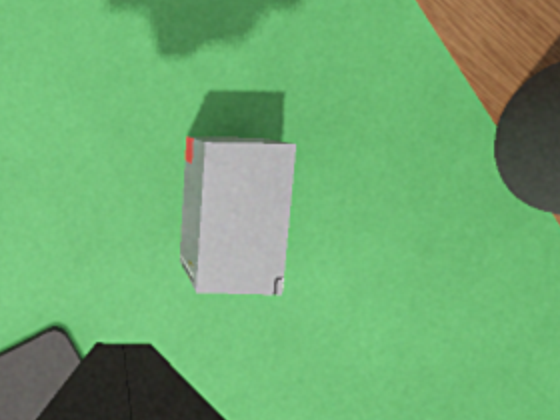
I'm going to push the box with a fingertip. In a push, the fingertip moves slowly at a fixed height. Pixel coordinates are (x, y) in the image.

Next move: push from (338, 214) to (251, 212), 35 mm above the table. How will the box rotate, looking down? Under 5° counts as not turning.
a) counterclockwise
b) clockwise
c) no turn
c
